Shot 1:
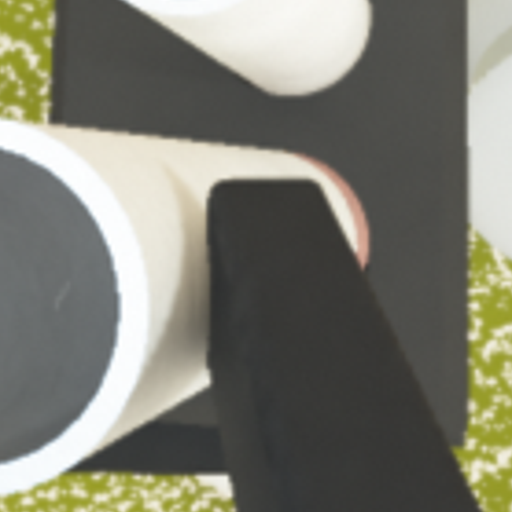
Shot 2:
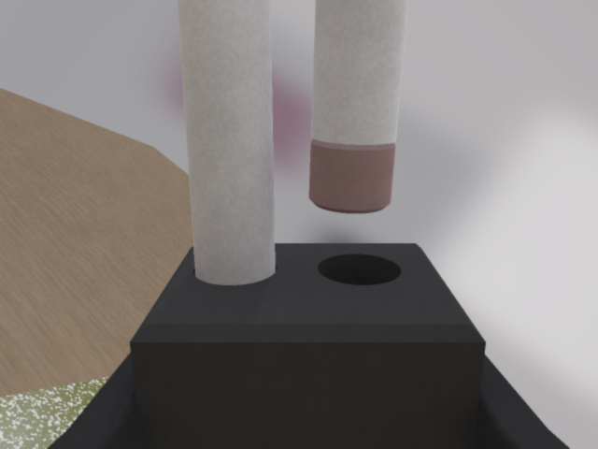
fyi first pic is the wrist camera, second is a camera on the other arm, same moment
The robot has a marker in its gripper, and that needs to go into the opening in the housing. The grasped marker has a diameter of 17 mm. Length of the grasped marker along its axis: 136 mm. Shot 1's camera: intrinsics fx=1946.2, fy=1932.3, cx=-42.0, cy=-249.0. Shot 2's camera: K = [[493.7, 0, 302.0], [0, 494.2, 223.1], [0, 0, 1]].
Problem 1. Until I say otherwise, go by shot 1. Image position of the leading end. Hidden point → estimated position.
[283, 237]
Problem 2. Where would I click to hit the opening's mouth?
[283, 259]
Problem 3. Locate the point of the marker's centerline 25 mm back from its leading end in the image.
[247, 245]
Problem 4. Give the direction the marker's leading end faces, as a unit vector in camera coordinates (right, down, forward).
[0.29, 0.21, 0.94]
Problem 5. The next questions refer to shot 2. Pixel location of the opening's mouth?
[359, 268]
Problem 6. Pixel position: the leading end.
[349, 203]
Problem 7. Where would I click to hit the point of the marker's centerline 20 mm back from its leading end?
[355, 105]
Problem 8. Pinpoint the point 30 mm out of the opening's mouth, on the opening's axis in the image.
[364, 126]
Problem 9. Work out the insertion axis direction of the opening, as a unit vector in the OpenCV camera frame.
[0.00, 0.96, 0.29]
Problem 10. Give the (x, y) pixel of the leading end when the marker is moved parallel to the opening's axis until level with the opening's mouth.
[347, 265]
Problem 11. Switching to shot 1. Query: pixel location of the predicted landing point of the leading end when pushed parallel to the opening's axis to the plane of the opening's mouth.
[296, 238]
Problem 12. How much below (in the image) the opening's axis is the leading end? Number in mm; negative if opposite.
-2.3
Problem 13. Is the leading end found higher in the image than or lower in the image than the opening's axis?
higher
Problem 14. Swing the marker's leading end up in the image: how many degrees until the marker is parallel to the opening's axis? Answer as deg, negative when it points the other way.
-1.6
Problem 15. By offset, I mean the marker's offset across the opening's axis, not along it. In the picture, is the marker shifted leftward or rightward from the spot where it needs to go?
It's shifted rightward.
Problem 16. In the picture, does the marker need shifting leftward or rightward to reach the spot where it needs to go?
It needs shifting leftward.
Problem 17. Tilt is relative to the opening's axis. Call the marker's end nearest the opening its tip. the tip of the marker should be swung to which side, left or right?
left
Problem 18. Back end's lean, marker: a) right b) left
b
